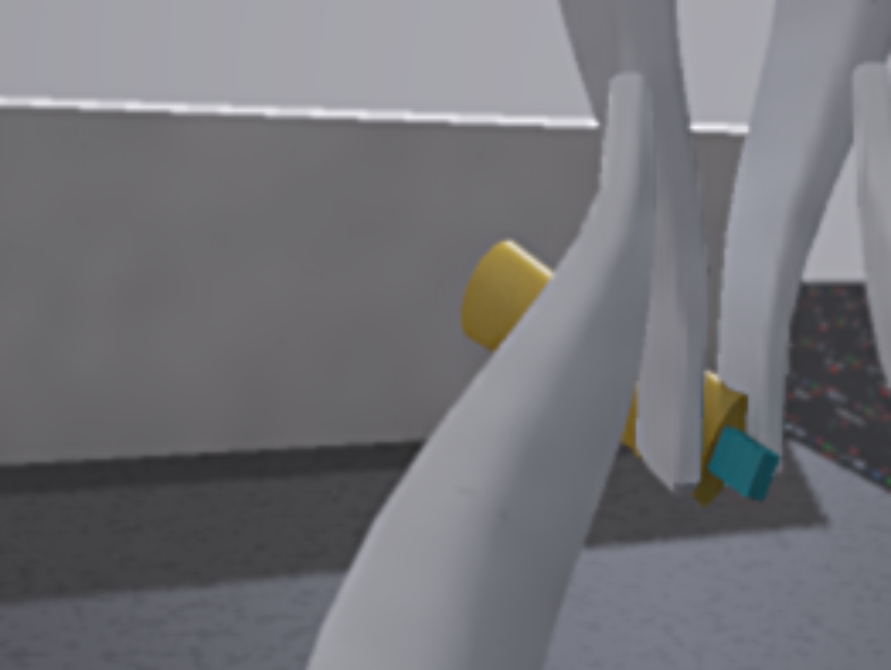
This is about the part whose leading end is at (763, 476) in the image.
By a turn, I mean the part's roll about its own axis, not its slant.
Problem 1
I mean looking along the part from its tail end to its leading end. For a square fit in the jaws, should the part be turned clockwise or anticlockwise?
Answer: clockwise
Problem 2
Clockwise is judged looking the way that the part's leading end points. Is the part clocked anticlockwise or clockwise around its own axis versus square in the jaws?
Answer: anticlockwise
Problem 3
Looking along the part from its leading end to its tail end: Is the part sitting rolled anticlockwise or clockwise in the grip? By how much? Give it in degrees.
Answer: clockwise, 22°
